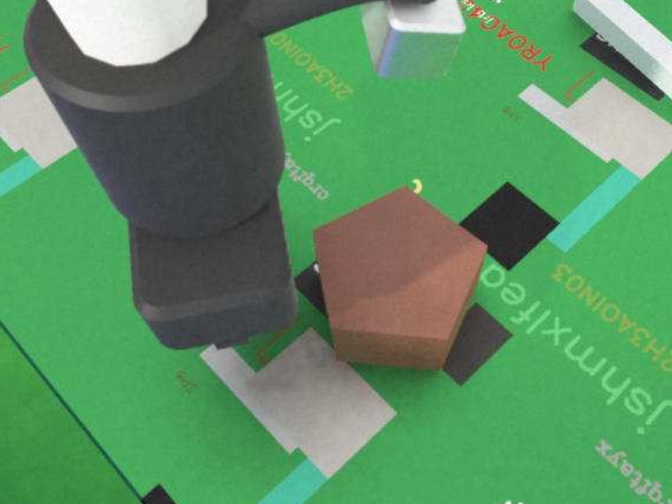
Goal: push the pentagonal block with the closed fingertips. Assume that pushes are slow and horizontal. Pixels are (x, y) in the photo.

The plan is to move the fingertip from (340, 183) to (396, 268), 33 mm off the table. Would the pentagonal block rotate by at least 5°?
No.

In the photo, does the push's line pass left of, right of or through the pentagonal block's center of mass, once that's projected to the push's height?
Through it

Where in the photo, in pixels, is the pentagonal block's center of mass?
(396, 282)

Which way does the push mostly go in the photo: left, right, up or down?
down
